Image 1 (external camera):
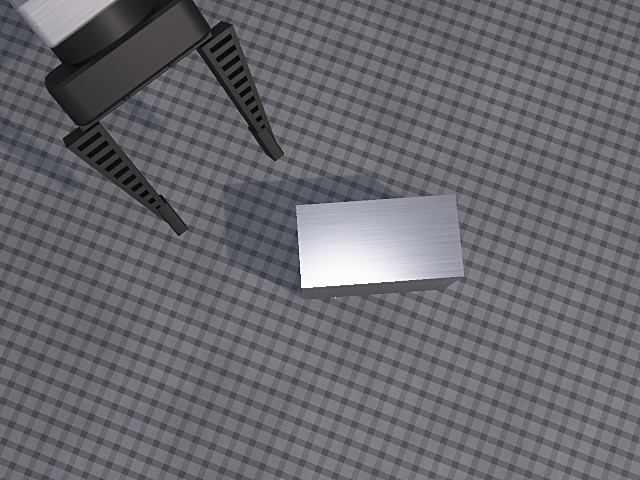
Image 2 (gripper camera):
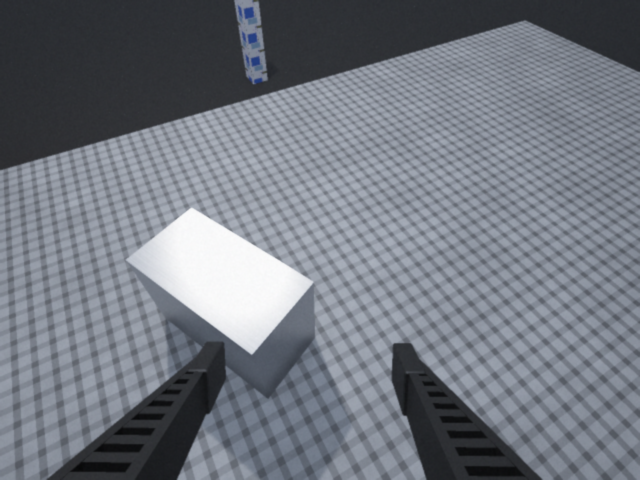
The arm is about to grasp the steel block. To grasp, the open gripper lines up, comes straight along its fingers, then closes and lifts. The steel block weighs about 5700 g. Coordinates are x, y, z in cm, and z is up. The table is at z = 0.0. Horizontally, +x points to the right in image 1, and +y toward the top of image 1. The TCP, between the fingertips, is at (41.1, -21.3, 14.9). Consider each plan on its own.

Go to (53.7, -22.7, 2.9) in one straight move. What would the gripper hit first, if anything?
The steel block

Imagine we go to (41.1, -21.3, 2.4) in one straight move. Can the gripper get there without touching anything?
Yes

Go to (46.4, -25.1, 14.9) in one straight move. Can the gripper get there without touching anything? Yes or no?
Yes

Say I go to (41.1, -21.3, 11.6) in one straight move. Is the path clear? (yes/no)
yes
